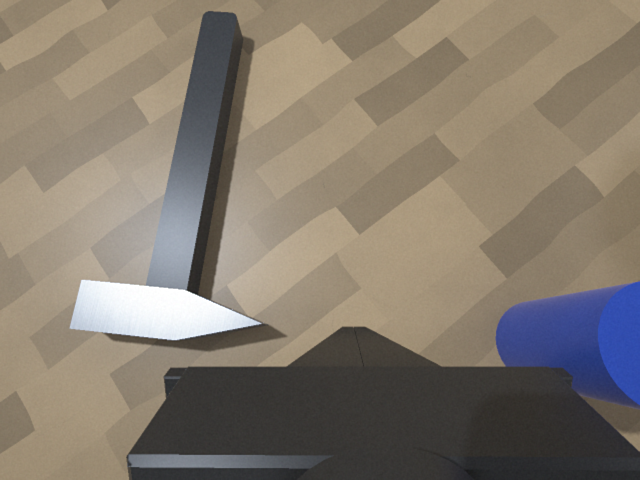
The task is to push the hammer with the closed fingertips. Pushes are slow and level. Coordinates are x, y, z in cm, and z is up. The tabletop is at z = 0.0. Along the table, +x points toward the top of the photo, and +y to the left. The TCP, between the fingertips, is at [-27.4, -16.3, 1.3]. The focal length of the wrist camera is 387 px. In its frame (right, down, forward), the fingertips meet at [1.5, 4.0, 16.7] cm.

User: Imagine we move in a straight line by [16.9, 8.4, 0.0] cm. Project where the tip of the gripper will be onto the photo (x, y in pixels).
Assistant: [192, 12]

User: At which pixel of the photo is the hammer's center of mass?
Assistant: [164, 292]

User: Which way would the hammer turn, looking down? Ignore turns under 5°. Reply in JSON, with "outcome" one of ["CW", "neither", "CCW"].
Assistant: {"outcome": "CCW"}

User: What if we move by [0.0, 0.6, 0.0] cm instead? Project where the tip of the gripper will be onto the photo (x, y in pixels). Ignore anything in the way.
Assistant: [340, 332]

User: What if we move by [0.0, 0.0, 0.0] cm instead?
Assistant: [353, 333]

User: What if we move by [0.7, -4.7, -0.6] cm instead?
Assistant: [458, 315]

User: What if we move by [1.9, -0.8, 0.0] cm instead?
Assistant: [369, 287]

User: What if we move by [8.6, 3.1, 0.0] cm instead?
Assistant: [286, 151]
